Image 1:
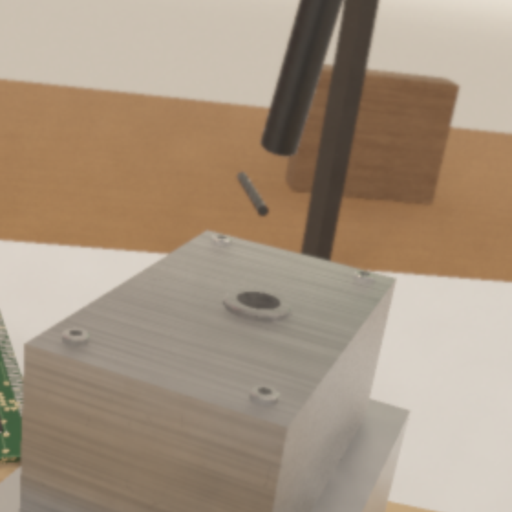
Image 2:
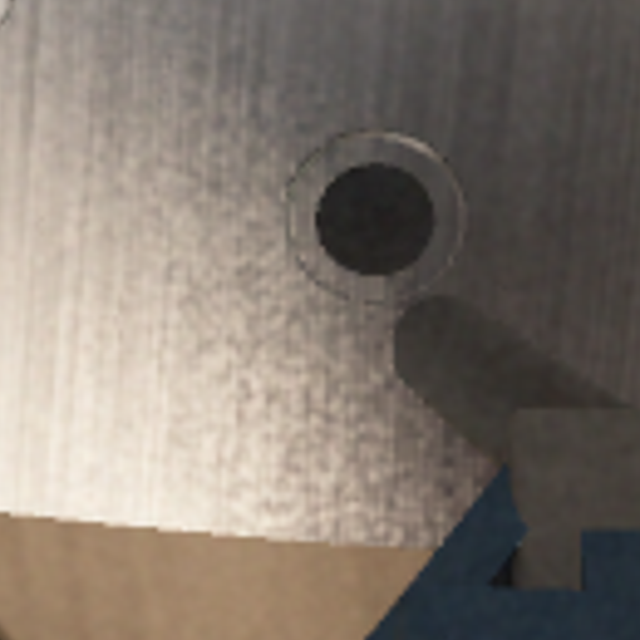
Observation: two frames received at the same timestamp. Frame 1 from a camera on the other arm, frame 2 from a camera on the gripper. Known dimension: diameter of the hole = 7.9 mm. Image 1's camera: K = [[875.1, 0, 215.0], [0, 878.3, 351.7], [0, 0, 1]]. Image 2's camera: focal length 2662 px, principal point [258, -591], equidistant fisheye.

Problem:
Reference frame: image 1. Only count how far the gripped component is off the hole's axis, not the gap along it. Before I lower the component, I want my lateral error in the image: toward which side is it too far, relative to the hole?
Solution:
The left.
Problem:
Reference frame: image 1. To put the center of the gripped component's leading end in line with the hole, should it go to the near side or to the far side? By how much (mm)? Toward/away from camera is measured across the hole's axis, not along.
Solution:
far side, 3.3 mm
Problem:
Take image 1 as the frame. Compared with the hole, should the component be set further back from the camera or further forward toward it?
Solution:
Further back
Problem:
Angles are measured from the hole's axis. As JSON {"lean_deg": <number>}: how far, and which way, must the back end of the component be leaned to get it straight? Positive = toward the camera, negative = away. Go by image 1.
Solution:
{"lean_deg": -10}
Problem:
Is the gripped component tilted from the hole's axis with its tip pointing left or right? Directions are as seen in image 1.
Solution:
left
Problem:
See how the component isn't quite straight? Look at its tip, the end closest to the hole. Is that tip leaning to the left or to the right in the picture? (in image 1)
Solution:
Left
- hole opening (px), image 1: [258, 300]
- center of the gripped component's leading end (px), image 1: [278, 148]
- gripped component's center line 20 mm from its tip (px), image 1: [315, 21]
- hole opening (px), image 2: [375, 220]
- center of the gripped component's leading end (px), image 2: [442, 346]
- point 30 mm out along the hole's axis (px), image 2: [383, 364]
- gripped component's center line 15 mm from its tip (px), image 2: [498, 389]
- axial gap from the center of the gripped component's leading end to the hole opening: 27.3 mm
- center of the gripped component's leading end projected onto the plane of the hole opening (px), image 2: [425, 218]
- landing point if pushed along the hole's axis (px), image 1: [253, 307]
